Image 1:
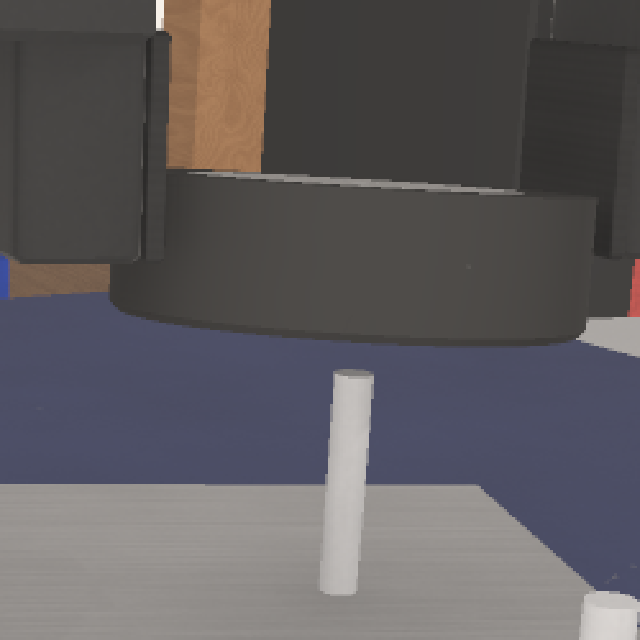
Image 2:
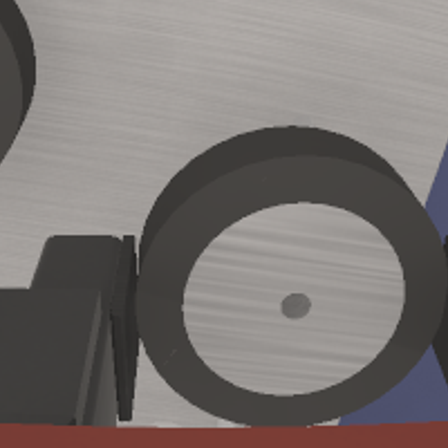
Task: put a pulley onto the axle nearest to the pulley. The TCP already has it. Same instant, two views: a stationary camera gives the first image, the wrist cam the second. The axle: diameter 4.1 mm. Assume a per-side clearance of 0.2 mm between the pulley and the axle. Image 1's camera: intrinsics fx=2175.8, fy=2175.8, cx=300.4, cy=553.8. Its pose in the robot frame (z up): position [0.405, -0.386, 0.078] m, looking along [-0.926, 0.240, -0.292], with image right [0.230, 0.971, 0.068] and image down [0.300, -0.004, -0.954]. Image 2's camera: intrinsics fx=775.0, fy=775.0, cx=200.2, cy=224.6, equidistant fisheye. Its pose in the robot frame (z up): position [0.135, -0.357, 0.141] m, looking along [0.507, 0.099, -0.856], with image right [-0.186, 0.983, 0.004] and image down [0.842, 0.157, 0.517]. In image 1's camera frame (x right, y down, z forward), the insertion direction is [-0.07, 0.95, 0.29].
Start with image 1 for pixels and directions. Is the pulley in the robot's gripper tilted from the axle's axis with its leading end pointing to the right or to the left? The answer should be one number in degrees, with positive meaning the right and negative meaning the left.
+0.6
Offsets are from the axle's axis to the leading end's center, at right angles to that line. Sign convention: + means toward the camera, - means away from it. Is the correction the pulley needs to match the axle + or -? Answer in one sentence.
The correction is -.
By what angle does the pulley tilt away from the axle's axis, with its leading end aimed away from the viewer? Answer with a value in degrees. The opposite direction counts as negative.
-6.0
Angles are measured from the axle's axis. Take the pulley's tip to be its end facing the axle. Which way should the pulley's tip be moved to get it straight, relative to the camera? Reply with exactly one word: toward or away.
away
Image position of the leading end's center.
(346, 320)
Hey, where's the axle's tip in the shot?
(354, 373)
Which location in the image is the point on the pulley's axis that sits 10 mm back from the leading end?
(353, 218)
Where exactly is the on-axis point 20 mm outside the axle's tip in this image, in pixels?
(368, 181)
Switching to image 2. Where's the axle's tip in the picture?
(320, 183)
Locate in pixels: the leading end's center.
(283, 262)
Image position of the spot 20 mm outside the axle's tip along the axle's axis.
(339, 250)
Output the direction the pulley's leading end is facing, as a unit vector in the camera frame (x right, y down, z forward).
[-0.04, -0.43, 0.90]
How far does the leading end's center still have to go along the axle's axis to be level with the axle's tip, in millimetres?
7.8 mm
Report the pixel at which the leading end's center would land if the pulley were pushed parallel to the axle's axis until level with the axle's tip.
(279, 237)
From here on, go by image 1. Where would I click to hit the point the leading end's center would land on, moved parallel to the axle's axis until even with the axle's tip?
(340, 397)
